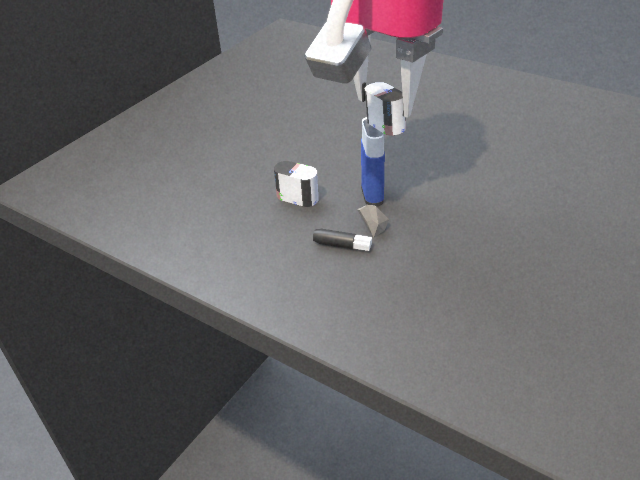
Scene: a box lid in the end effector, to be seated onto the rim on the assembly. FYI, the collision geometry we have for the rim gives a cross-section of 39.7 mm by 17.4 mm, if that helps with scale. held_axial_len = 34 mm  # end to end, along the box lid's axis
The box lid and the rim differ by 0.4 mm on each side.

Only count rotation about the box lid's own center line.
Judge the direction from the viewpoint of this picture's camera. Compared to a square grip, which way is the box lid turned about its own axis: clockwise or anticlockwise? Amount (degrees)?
clockwise, 19.1°
